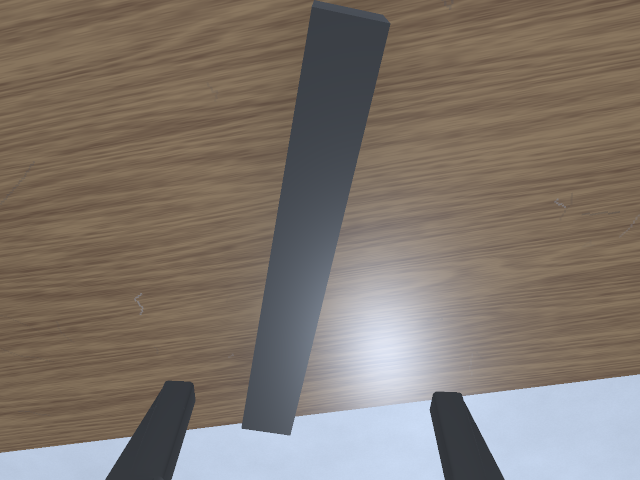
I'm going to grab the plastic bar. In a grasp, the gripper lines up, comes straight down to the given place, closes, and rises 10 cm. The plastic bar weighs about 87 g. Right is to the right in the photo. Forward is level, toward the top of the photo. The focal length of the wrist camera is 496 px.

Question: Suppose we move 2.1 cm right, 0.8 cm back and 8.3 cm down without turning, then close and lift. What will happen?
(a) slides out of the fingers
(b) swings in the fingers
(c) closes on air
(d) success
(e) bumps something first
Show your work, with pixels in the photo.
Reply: Open fingertips: (298, 247) and (444, 253)
Their height above the table: 0.7 cm
Way in: a finger hits the plastic bar at (293, 262).
Answer: e

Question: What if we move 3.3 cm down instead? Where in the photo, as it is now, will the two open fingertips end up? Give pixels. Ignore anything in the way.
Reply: (220, 309) and (412, 316)

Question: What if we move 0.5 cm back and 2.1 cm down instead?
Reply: (214, 345) and (416, 353)

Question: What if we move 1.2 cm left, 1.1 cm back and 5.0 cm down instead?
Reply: (198, 302) and (366, 309)

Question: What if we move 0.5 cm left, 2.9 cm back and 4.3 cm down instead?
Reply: (219, 355) and (385, 361)

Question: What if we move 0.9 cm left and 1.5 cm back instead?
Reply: (167, 431) and (389, 440)

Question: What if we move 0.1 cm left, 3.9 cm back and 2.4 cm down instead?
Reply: (223, 419) and (401, 426)

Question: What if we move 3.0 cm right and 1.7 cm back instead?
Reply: (318, 440) and (539, 448)

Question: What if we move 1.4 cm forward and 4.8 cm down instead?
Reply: (225, 244) and (409, 251)
